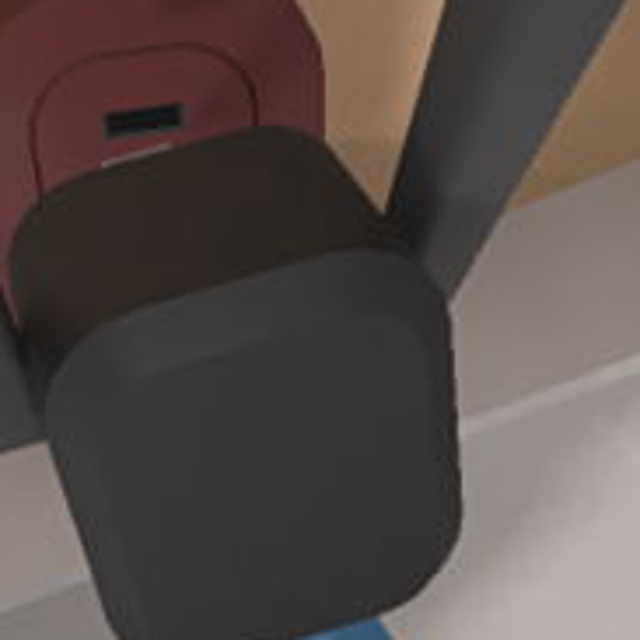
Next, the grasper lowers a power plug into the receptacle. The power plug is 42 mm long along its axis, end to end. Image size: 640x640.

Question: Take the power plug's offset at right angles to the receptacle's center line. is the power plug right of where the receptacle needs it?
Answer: no
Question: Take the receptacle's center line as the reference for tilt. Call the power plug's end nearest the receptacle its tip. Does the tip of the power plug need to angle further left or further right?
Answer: Further right
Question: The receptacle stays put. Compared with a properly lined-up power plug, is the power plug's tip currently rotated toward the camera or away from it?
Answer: The tip is rotated 5° away from the camera.
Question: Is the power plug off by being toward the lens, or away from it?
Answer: Toward the lens, 2.1 mm.
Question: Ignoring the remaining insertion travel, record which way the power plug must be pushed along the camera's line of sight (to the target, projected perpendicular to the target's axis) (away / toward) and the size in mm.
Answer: Away, 2.1 mm
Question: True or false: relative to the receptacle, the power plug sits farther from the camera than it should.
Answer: False
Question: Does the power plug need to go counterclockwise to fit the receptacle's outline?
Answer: No
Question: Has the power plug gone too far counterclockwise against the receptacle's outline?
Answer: Yes
